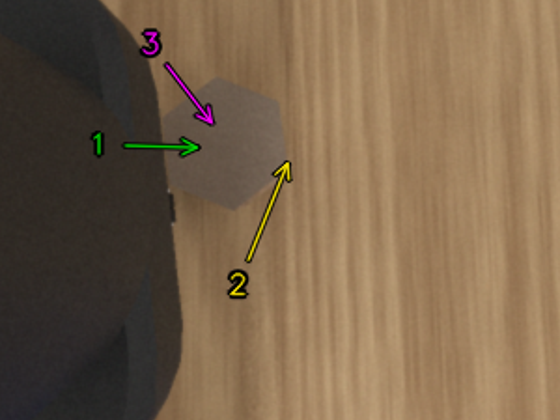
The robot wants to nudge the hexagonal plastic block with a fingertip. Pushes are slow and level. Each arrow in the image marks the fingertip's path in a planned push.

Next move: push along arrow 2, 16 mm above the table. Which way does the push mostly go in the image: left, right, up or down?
up

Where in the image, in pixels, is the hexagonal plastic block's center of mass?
[231, 148]

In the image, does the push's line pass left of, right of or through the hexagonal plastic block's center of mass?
Right of it

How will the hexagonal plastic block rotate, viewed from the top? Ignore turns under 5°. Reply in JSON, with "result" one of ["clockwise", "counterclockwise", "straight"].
{"result": "counterclockwise"}
